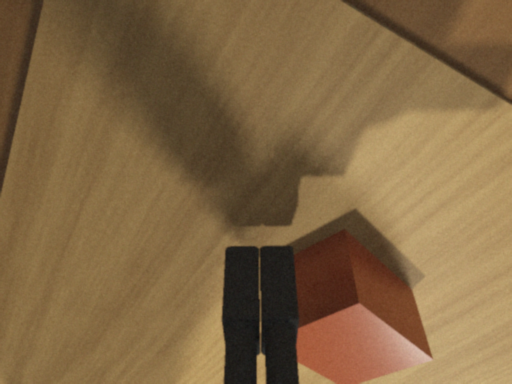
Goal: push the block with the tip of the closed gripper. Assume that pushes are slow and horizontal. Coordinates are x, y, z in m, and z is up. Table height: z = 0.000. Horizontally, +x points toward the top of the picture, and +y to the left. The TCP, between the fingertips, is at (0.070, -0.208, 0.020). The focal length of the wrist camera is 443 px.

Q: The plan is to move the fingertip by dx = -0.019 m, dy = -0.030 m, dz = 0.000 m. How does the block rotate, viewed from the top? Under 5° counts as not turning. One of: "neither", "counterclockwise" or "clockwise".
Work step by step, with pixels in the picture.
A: The push goes from (259, 266) to (345, 299).
In the picture, it goes mostly right.
The center of mass is at (344, 314). Projected to the push's height, it's at (346, 326).
The push's line passes above the center of mass.
Pushing right, above the center of mass, turns it clockwise.
Answer: clockwise
